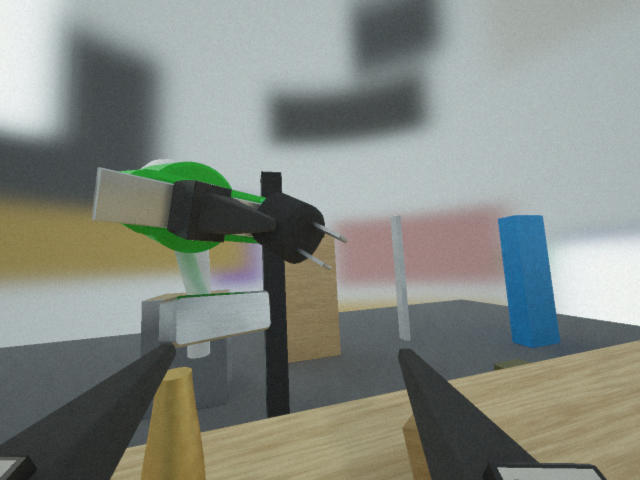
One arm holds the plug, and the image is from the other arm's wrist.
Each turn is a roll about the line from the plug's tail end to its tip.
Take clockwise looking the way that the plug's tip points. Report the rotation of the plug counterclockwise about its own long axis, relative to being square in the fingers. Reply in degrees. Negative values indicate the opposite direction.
19
